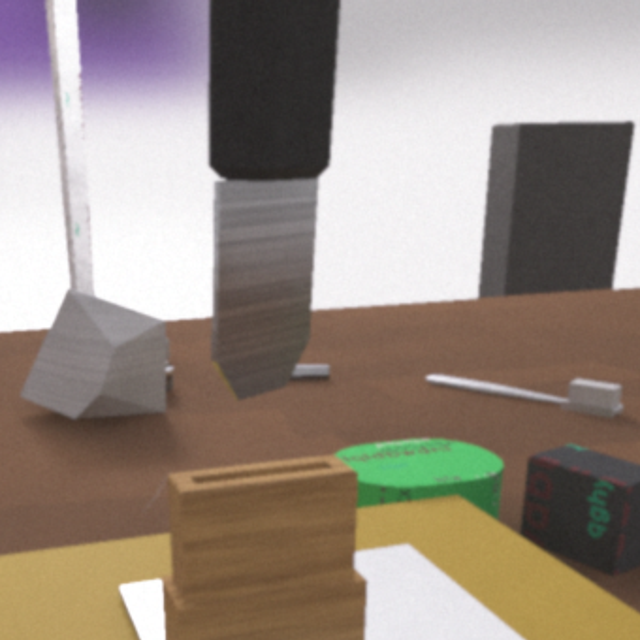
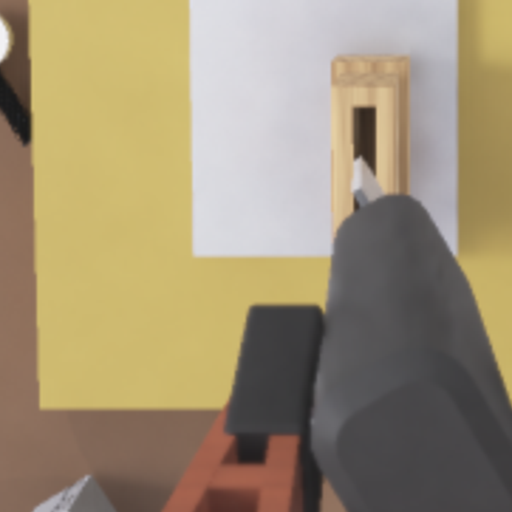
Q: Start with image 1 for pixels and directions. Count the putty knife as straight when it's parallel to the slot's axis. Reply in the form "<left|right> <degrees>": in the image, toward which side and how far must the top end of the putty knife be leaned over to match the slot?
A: left 2

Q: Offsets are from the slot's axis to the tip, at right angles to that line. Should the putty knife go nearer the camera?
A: No

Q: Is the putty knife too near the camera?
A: Yes

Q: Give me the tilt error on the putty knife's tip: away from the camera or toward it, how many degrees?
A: Away from the camera, 2°

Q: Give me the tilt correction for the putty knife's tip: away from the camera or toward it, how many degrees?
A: Toward the camera, 2°

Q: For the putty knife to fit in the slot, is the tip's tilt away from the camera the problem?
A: Yes
